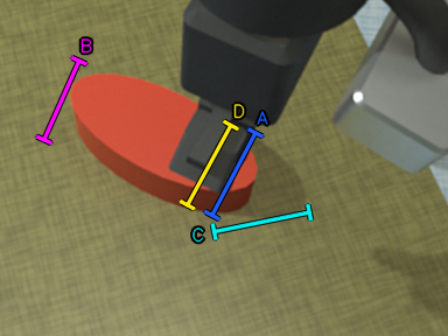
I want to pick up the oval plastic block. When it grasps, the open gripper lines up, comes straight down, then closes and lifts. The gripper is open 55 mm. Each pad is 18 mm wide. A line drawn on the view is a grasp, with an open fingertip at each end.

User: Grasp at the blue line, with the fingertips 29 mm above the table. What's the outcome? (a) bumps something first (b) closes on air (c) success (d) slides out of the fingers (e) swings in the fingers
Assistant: c
